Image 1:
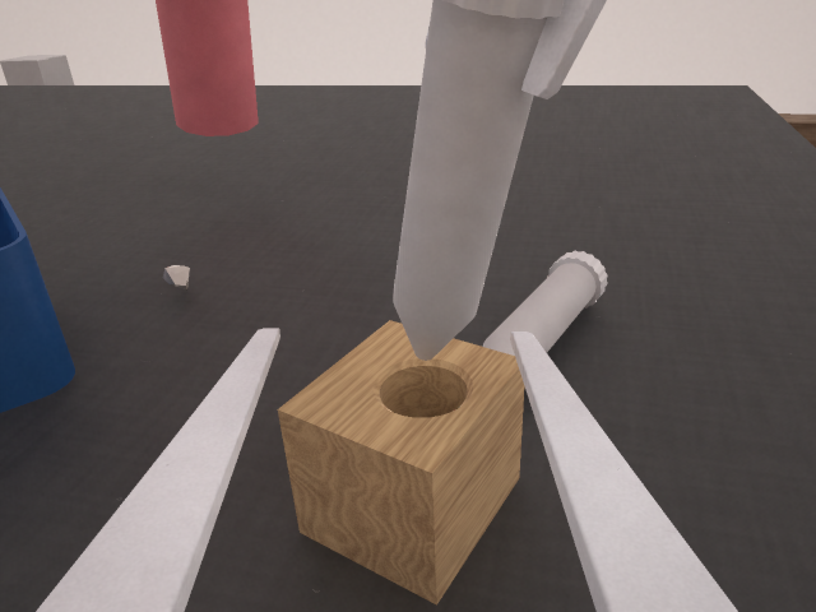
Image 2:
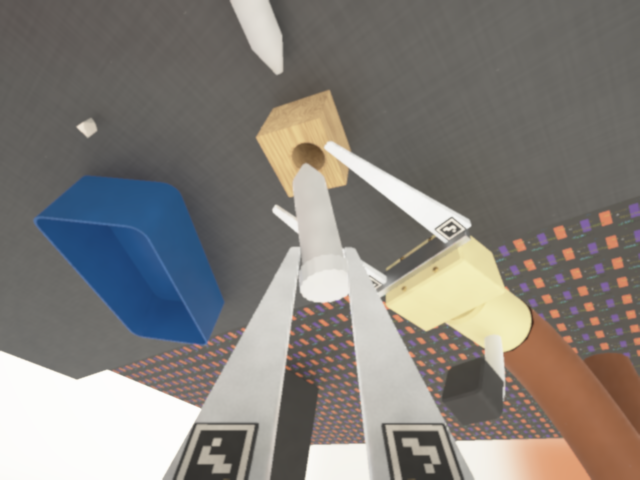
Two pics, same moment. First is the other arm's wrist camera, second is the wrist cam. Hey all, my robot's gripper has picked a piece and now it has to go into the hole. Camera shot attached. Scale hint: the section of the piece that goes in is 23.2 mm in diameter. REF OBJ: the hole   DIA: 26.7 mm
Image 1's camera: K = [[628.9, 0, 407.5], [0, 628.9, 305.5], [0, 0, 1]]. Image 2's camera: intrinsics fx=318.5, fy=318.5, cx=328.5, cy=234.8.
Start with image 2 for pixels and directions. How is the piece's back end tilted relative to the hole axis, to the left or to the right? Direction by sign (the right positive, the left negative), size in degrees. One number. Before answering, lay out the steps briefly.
Leading end at (305, 166)
50 mm back along its center line: (314, 211)
If it were straight, that would be at (291, 210)
The difference has a component of 21.6 px to the right
At about 1.57 px/mm, that's 21.6 / 1.57 = 13.8 mm
Its back end leans asin(13.8 / 50) = 16° that way, so its leading end points to the left
Final answer: 16
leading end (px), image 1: (424, 353)
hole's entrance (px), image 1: (423, 385)
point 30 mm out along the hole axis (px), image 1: (419, 298)
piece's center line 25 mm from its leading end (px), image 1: (437, 289)
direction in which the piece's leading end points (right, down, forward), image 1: [-0.12, 0.73, 0.67]
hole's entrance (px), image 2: (308, 159)
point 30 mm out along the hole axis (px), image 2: (300, 182)
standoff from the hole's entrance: 11.7 mm
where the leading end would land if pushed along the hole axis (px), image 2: (308, 158)
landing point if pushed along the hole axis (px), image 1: (426, 385)
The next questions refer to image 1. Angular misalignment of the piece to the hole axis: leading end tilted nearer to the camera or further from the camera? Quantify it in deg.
14° further
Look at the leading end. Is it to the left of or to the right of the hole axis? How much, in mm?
0.9 mm right
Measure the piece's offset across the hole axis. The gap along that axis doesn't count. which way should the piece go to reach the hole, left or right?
left
